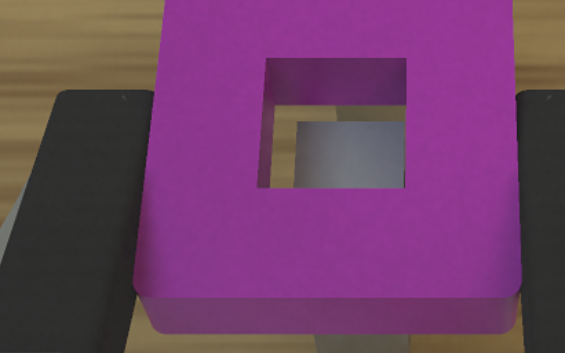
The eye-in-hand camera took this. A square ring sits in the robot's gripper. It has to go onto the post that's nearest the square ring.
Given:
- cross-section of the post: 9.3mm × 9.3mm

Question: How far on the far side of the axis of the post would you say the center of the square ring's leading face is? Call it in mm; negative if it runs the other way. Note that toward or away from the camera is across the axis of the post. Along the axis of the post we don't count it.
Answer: 0

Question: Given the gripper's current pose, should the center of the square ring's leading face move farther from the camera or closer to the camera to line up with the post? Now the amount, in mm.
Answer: 0 mm

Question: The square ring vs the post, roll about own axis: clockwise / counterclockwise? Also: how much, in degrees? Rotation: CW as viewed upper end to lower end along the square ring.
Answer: 0 degrees

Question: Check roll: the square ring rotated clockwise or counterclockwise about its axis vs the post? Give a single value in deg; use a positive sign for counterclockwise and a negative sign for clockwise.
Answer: 0
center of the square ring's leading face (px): (339, 166)
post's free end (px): (349, 170)
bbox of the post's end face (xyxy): [291, 121, 404, 221]
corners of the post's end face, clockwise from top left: (297, 121), (404, 121), (403, 221), (291, 221)
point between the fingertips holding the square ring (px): (339, 123)
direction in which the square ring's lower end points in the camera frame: [0.00, 0.55, 0.83]
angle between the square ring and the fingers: 66 degrees
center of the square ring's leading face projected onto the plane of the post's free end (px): (340, 175)
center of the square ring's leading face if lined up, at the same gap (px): (348, 161)
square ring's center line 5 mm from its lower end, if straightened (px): (336, 140)
